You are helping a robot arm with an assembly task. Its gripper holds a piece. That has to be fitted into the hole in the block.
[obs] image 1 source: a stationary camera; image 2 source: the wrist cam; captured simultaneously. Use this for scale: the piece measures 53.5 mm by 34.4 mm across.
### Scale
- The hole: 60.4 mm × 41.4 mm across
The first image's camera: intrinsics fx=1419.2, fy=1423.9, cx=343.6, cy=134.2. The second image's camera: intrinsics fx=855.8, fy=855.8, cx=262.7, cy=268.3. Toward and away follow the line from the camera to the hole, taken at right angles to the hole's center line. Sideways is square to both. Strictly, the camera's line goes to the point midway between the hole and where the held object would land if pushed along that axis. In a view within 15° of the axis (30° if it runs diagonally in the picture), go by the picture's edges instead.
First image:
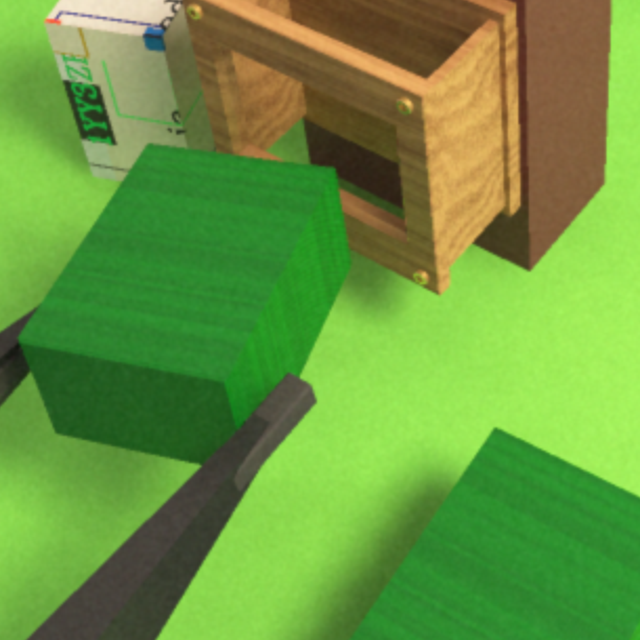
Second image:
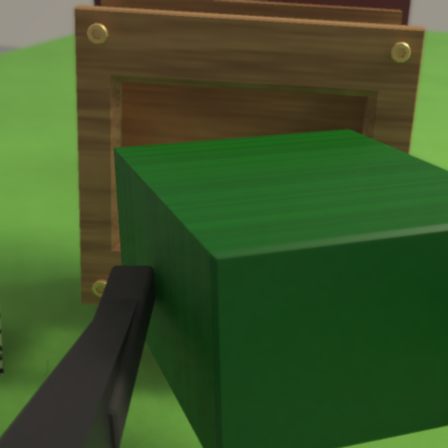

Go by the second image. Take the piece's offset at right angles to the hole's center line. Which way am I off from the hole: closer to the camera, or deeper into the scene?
Deeper into the scene.
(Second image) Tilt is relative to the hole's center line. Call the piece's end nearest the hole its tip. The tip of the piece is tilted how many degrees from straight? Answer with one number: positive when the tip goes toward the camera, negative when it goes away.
-5°
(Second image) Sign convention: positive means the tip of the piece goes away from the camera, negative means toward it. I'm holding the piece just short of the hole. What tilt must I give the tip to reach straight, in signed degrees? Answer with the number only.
-5
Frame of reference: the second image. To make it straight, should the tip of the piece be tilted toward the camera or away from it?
The tip should be tilted 5° toward the camera.
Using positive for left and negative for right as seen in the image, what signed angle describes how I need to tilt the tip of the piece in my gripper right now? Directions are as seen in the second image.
-19°
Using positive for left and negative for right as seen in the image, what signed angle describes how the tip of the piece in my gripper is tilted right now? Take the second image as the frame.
19°
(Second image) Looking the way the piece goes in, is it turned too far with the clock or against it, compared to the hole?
Against it
